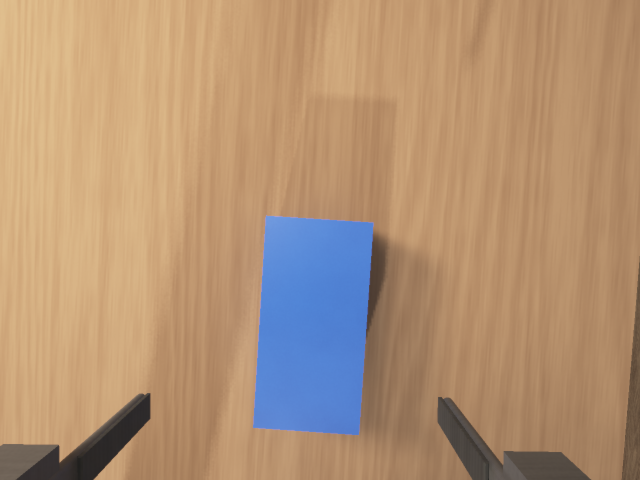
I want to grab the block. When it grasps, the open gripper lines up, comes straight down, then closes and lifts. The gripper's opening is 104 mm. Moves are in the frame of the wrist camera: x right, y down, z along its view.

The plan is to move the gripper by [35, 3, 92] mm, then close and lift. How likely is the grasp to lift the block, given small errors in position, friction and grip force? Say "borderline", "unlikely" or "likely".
unlikely

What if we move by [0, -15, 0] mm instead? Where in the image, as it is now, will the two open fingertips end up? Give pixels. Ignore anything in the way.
[151, 363] and [437, 366]

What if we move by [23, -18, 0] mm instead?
[214, 356] and [501, 360]

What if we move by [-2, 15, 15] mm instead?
[167, 421] and [419, 424]

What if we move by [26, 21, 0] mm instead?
[221, 462] and [508, 466]

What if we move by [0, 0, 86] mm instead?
[224, 333] and [385, 335]

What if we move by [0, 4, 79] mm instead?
[221, 342] and [388, 344]

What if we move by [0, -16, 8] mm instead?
[162, 351] and [429, 355]

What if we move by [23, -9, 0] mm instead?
[213, 380] and [500, 384]
